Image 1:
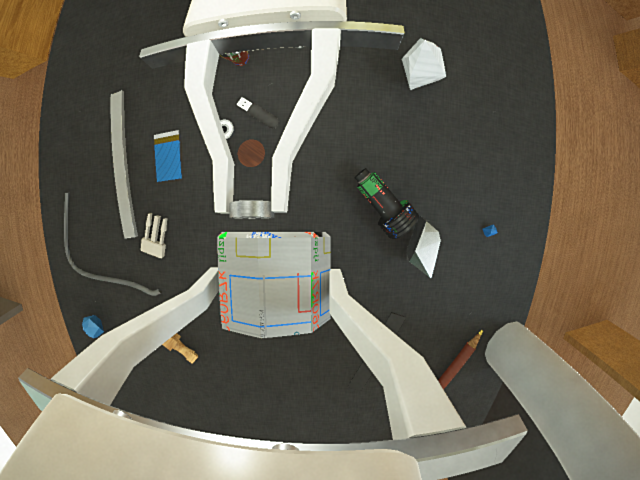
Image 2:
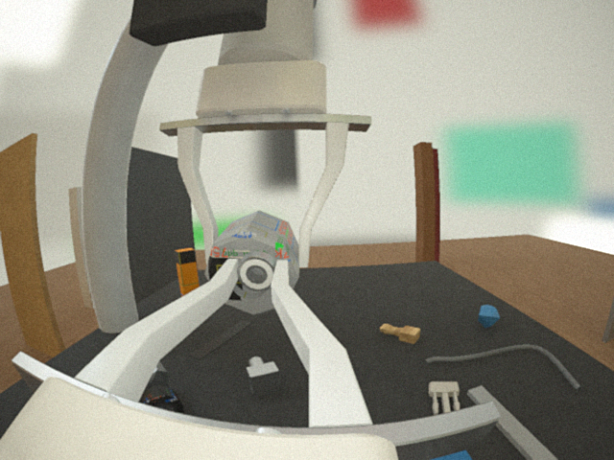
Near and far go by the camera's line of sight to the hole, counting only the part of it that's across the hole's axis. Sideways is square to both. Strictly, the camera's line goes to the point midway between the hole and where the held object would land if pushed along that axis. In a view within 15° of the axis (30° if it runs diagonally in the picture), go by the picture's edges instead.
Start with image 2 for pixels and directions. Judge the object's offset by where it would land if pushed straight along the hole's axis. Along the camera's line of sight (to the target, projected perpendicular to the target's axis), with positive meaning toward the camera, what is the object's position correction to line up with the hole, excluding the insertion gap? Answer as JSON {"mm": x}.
{"mm": -14.2}
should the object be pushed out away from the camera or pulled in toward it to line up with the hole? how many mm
pushed out away from the camera, 14.2 mm
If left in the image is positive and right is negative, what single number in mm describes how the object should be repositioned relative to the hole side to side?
+2.3 mm
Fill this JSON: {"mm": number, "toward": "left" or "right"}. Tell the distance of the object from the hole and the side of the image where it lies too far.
{"mm": 2.3, "toward": "right"}
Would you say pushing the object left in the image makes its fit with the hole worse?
No
